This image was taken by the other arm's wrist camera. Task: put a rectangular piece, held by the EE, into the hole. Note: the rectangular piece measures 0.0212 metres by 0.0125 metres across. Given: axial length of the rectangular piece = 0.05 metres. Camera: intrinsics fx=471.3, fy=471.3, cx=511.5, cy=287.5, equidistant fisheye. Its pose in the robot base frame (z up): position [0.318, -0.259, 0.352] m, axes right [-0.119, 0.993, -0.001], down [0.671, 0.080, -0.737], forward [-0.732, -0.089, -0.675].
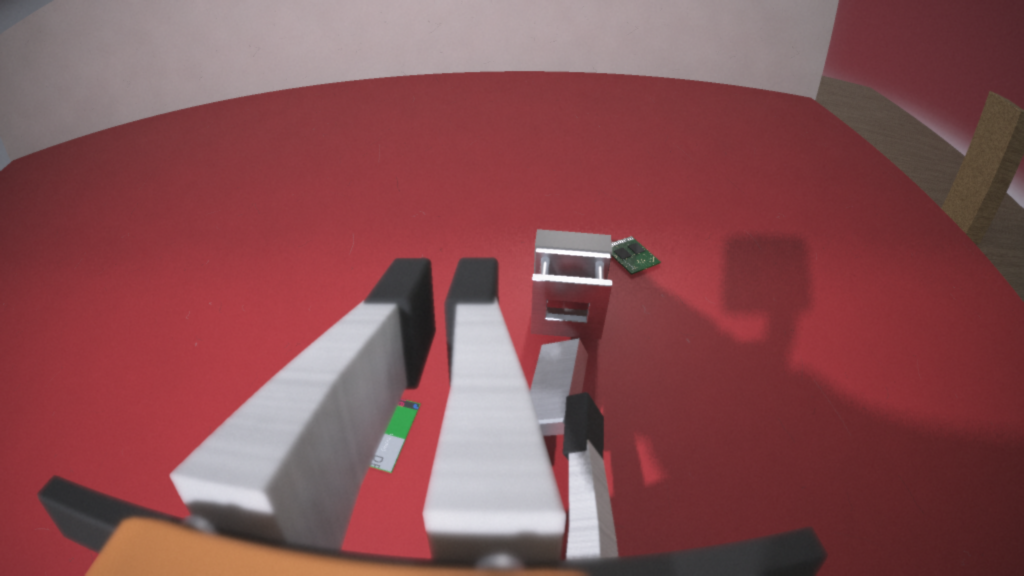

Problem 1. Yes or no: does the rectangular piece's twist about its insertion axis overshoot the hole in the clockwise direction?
No
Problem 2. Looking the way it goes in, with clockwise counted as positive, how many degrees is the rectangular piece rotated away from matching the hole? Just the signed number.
-27.6
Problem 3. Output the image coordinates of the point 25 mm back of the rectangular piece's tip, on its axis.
[557, 386]
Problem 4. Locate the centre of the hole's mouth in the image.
[567, 311]
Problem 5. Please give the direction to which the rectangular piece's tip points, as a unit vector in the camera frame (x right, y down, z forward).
[0.23, -0.66, 0.71]
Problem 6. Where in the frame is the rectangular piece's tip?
[565, 347]
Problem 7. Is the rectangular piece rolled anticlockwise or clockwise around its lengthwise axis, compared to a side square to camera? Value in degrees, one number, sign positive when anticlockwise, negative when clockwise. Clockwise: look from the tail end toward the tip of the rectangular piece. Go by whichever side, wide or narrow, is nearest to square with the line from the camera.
30.4
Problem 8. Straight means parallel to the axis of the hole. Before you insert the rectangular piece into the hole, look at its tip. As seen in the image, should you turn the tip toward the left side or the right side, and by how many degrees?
The left side, 6.4 degrees
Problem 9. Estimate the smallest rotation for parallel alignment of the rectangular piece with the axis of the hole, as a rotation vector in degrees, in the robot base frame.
[0, 0, 6]
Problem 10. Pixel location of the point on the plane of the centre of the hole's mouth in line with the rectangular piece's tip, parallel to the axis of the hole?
[567, 312]
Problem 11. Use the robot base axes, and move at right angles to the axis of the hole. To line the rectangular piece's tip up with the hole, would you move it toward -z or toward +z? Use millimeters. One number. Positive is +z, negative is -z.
1
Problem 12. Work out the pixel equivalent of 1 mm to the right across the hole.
1.8
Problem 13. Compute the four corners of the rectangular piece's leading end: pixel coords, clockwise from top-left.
[545, 344], [578, 338], [585, 351], [553, 356]
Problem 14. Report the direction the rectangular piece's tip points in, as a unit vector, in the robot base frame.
[-0.99, 0.11, 0.00]
